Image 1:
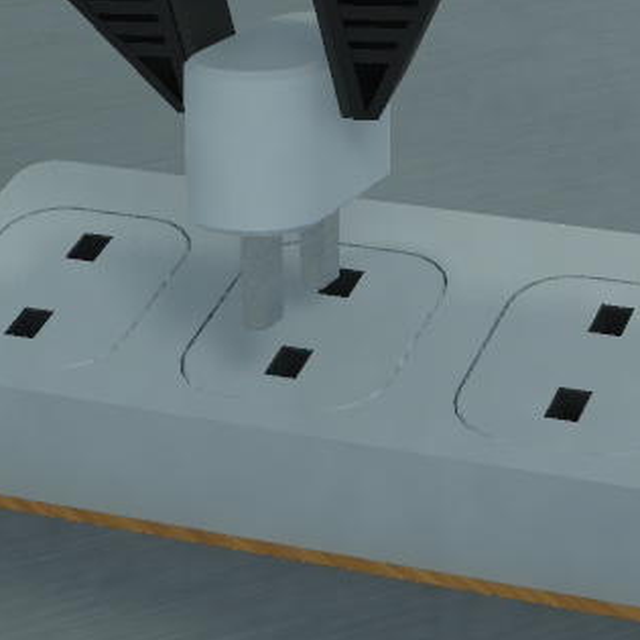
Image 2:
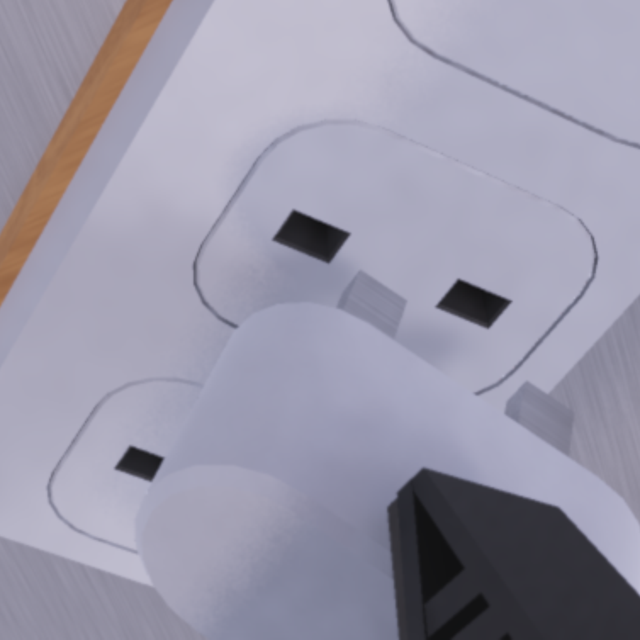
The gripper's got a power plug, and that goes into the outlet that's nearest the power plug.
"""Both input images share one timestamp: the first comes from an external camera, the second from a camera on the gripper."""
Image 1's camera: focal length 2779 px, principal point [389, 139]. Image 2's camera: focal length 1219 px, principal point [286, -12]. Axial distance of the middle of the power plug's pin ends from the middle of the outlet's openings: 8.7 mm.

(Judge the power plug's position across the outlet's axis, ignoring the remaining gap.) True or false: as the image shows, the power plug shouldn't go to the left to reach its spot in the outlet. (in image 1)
True

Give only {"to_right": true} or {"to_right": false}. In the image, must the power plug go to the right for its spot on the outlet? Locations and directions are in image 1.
{"to_right": true}

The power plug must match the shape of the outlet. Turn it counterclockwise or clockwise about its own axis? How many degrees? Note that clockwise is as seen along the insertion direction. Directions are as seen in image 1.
0°

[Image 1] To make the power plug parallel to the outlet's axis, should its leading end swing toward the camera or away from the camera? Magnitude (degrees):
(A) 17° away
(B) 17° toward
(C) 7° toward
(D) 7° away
A

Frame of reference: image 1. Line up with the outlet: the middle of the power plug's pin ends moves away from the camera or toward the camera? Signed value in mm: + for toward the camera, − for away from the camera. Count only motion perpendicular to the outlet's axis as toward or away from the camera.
-7

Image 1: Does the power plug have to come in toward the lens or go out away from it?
out

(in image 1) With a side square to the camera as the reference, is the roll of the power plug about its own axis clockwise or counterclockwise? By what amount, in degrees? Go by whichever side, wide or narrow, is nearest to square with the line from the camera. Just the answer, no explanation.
24° clockwise

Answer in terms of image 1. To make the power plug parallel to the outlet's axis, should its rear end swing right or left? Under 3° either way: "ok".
Left
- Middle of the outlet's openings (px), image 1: [315, 321]
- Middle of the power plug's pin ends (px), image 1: [292, 303]
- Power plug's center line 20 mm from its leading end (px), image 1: [290, 177]
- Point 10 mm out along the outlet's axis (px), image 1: [308, 268]
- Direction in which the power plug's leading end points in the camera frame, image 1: [0.00, 0.97, 0.25]
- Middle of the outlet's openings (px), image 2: [393, 271]
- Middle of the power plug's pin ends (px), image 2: [458, 348]
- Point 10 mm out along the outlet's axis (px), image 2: [399, 334]
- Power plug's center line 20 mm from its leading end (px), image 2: [423, 476]
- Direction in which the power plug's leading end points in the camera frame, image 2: [0.30, -0.37, 0.88]
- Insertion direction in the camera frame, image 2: [0.01, -0.50, 0.87]
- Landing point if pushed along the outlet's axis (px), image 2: [450, 293]
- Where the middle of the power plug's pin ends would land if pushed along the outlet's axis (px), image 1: [298, 349]

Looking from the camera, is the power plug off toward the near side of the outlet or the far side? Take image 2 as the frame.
Far side

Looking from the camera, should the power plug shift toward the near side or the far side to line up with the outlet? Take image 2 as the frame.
Near side

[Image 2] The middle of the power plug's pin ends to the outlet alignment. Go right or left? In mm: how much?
6 mm left

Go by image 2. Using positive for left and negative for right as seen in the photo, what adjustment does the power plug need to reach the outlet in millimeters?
+6 mm
